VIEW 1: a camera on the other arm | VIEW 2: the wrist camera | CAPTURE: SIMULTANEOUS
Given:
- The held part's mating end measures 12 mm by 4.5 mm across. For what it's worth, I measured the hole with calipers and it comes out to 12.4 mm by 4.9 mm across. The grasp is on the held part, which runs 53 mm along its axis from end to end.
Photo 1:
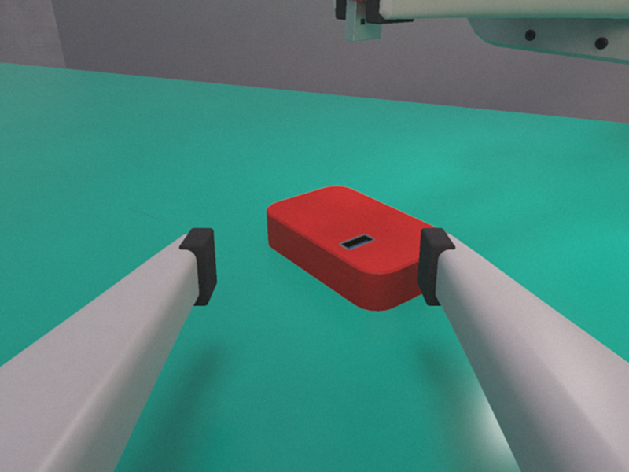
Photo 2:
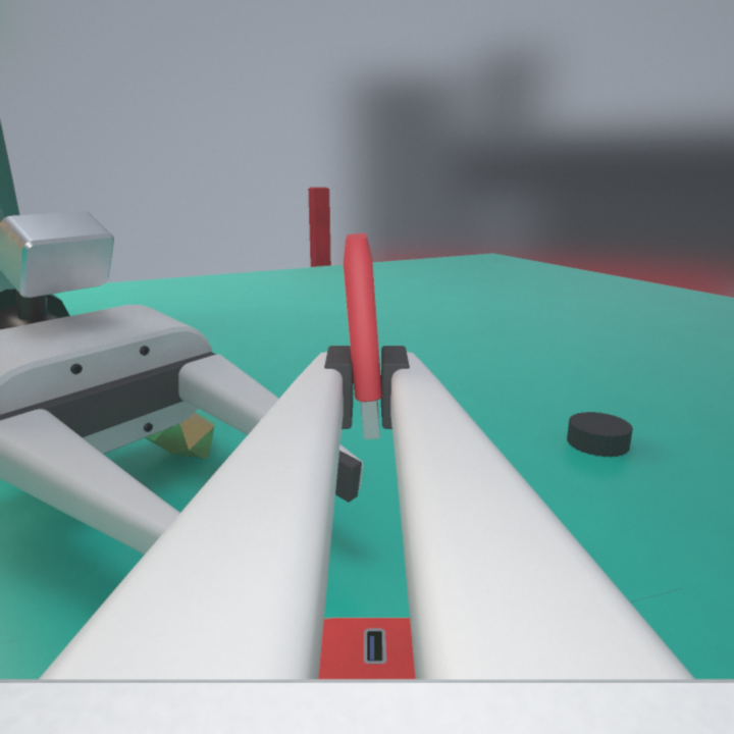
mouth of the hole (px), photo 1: (357, 241)
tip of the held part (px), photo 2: (371, 430)
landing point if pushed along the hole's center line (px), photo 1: (357, 243)
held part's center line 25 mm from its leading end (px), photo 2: (364, 344)

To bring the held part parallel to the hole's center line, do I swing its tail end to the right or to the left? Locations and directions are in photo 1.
left

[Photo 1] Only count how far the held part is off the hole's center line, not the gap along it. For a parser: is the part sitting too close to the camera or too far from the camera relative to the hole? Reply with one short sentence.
It is too close to the camera.

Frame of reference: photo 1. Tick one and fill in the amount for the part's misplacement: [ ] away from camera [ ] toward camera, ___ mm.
Toward camera, 1.7 mm
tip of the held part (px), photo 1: (362, 38)
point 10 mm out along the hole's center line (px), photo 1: (357, 218)
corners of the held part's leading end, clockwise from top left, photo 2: (363, 421), (379, 420), (380, 438), (363, 440)
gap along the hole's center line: 74.6 mm
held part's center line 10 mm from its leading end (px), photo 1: (365, 5)
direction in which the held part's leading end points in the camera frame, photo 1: [-0.04, 0.85, 0.53]
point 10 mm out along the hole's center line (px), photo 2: (375, 620)
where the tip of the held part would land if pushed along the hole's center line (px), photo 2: (370, 642)

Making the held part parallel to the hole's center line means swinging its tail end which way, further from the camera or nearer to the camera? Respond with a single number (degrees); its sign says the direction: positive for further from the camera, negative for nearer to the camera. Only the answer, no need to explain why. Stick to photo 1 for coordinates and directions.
3

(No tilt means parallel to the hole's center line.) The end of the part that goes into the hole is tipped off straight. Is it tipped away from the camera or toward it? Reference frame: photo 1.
away
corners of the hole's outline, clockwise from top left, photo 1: (340, 244), (364, 235), (373, 239), (349, 248)
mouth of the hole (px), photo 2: (374, 645)
